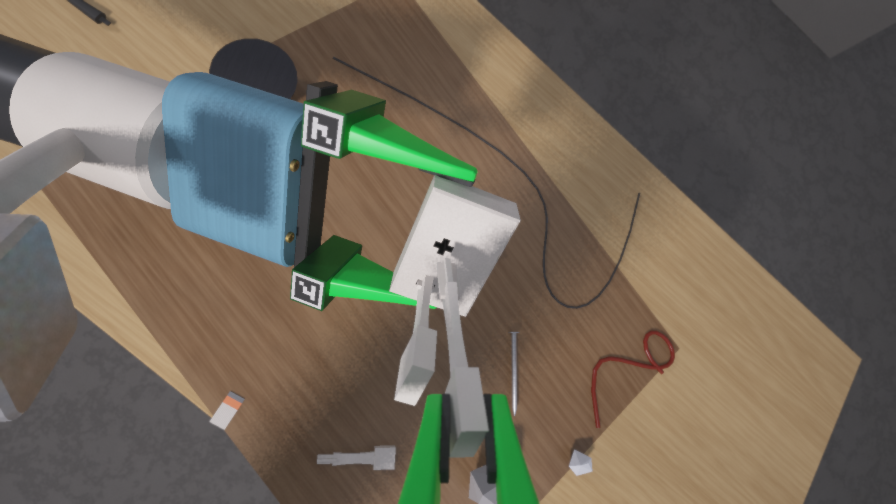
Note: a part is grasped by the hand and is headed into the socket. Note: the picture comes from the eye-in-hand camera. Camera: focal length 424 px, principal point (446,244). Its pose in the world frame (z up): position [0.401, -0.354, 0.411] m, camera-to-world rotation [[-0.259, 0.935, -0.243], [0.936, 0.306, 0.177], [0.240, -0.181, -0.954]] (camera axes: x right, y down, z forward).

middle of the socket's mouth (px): (443,246)
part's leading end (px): (446,264)
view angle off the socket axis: 32.0°
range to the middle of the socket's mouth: 17.0 cm
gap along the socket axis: 11.0 mm
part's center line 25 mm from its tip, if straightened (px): (443,306)
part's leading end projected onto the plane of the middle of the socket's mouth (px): (446,248)
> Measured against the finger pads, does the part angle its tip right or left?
left
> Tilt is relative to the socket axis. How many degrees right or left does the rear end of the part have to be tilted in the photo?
7.2° left.
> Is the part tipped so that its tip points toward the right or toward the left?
Its tip points toward the left.
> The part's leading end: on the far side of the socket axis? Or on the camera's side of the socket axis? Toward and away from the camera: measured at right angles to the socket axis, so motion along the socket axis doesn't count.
far side
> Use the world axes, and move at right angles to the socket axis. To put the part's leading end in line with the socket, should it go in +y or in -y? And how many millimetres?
1.5 mm -y
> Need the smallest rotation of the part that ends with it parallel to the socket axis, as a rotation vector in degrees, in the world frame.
[8, -10, -8]
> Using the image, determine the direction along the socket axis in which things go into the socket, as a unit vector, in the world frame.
[-0.70, 0.02, -0.71]
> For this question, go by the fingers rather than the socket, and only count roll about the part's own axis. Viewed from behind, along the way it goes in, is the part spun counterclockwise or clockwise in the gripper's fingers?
clockwise
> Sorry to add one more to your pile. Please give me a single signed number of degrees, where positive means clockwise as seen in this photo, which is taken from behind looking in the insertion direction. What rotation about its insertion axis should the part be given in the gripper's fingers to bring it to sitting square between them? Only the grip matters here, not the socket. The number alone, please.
-12.4
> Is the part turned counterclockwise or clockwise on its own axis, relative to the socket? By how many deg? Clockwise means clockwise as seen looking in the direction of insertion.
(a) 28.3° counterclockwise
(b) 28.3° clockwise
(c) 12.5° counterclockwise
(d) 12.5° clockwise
c
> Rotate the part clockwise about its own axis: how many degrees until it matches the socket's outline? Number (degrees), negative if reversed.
12.5
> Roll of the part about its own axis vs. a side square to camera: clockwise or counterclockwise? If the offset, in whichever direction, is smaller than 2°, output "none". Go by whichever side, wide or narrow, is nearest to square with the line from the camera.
clockwise
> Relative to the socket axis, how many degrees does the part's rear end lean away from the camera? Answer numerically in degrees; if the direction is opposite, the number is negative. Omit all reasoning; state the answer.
12.4
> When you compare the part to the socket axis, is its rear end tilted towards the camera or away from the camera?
away
